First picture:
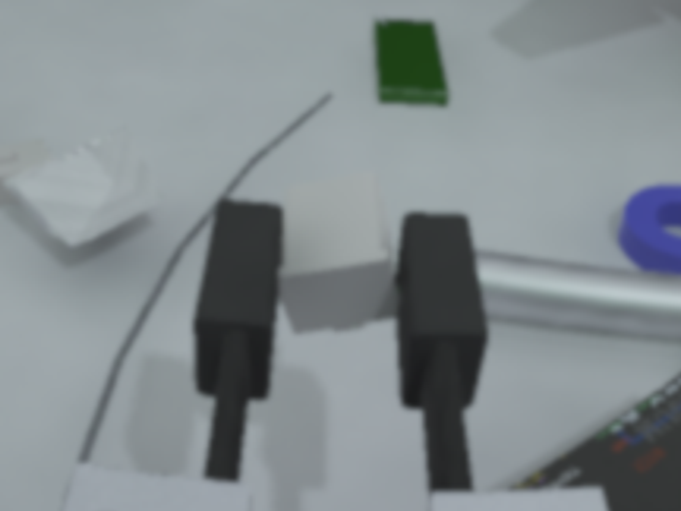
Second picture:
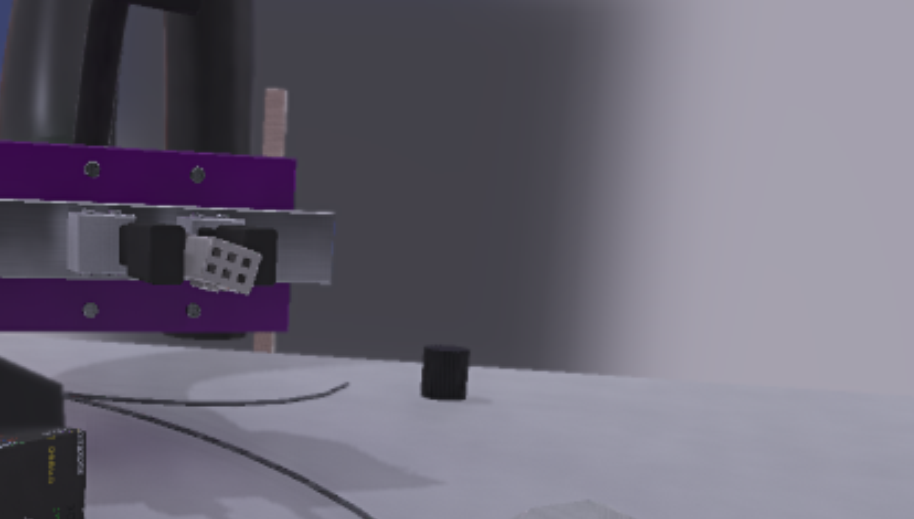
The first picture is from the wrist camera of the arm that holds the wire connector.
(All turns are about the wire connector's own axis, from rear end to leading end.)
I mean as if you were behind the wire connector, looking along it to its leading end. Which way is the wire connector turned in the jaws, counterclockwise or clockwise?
counterclockwise
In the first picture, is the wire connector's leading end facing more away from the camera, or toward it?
away
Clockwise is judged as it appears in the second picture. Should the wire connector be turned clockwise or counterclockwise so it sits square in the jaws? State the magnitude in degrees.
16.9° counterclockwise
